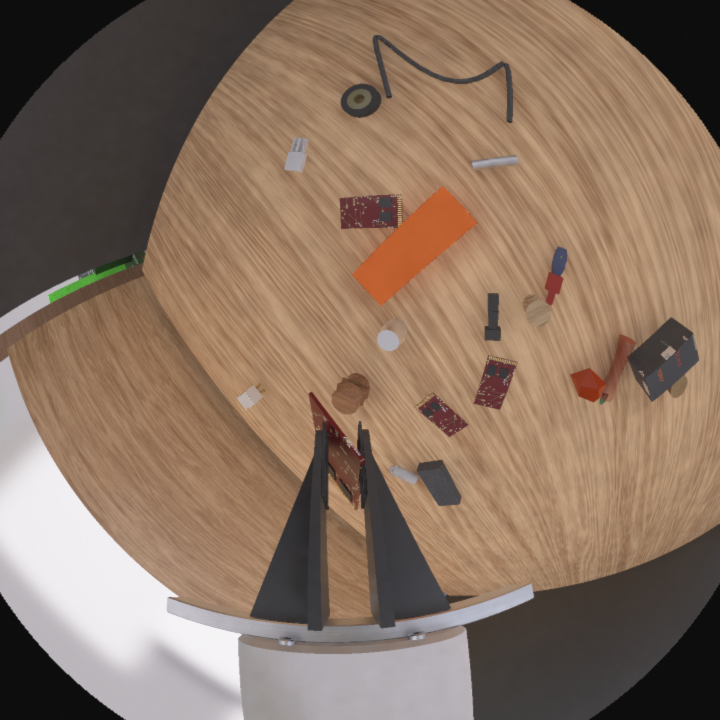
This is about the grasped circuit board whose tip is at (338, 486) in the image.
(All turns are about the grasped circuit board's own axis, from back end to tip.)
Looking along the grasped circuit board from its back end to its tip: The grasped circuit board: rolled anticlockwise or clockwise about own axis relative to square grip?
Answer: Anticlockwise
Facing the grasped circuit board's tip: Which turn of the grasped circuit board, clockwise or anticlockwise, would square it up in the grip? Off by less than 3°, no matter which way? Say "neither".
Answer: Anticlockwise
